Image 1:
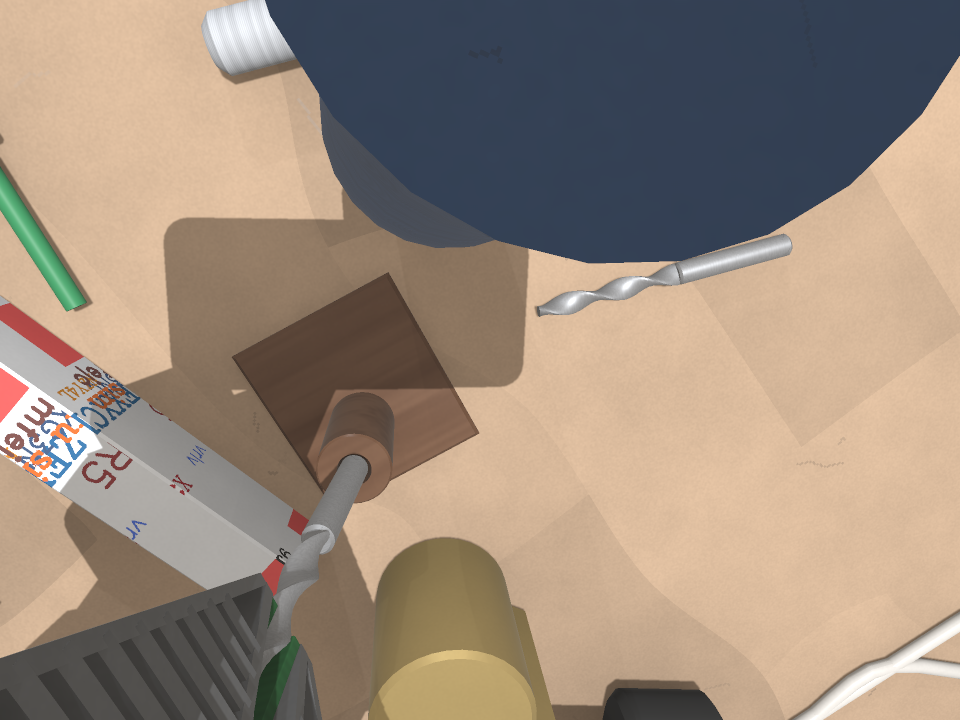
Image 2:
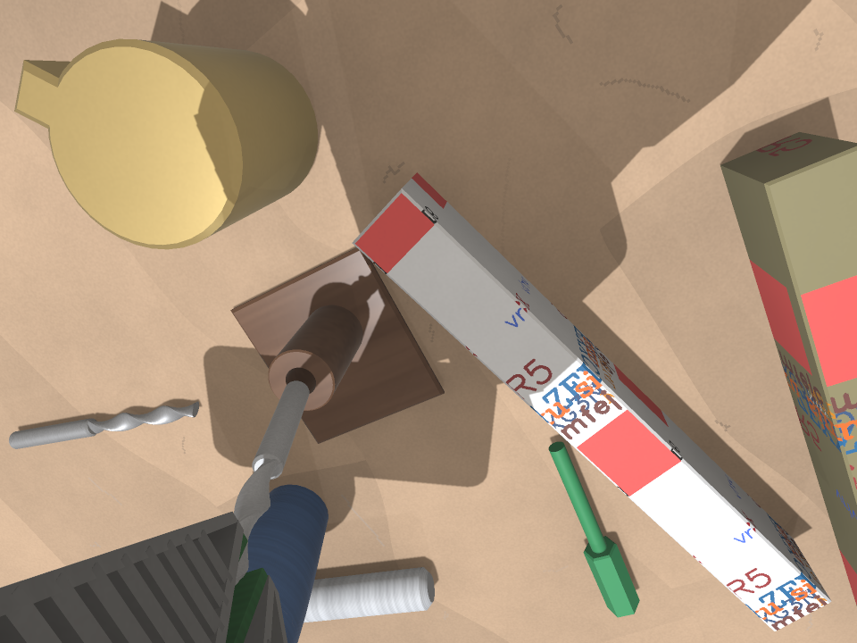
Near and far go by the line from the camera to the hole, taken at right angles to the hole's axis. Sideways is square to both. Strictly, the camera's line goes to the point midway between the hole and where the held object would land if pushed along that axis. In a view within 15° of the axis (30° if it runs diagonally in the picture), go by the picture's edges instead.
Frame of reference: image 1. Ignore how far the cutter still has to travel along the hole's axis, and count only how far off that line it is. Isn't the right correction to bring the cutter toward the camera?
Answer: No
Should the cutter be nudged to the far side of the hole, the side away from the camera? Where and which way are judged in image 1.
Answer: Yes
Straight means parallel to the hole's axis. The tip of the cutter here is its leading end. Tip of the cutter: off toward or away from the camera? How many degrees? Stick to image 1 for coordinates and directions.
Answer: Toward, 2°
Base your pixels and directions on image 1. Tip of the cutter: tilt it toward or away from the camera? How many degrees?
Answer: Away, 2°
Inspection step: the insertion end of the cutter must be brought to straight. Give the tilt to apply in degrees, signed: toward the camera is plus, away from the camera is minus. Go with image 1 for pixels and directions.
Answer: -2°
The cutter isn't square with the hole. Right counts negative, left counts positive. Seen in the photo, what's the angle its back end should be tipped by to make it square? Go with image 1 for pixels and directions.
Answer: -8°
